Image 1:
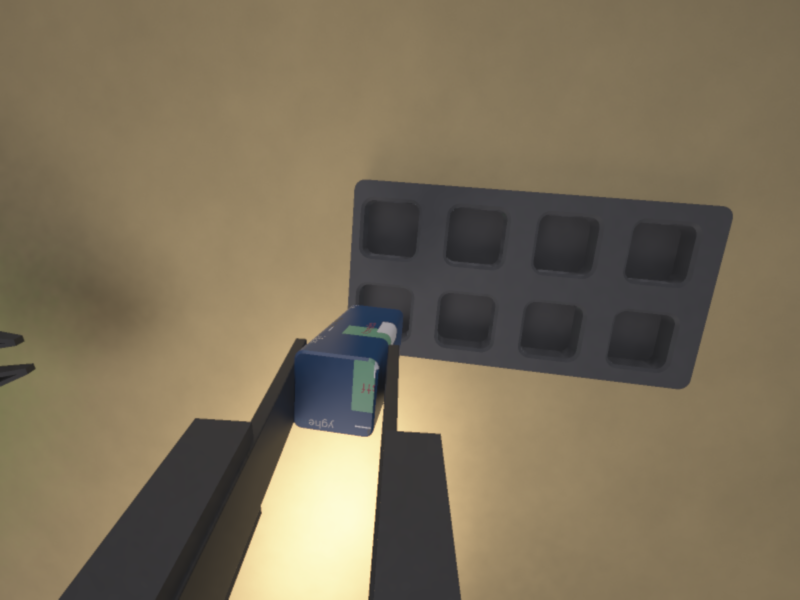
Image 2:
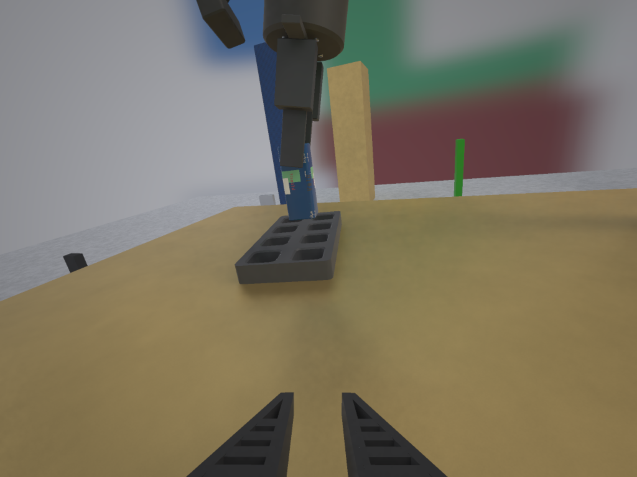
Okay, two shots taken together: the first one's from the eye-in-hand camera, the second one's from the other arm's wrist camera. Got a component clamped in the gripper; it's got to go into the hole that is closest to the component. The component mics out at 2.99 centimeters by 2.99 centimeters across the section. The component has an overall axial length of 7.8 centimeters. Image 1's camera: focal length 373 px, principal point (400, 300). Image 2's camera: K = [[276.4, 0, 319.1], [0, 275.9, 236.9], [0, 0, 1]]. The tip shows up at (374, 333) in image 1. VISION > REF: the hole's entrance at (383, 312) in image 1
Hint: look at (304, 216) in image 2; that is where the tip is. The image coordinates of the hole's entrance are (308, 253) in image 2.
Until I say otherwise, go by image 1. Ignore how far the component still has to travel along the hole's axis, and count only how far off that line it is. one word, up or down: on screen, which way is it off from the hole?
down

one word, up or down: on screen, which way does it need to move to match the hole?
up

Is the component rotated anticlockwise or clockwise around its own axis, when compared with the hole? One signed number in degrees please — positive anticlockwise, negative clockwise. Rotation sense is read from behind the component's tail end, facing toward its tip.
0

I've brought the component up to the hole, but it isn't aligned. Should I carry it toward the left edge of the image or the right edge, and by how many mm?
The left edge, 2 mm
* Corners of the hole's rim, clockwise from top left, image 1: (359, 283), (412, 289), (407, 340), (356, 334)
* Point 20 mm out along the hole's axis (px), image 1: (378, 320)
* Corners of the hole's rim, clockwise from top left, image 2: (296, 248), (324, 246), (321, 258), (290, 260)
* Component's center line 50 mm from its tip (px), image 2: (297, 171)
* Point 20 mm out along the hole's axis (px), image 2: (306, 237)
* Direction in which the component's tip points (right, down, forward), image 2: [0.12, 0.94, 0.32]
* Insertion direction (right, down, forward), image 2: [0.12, 0.94, 0.32]
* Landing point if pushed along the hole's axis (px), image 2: (309, 252)
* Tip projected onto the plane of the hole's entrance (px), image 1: (387, 314)

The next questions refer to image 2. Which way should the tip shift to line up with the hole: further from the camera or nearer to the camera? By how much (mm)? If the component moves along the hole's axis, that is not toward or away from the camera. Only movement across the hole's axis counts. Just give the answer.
Nearer, 2 mm

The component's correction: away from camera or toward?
Toward the camera.
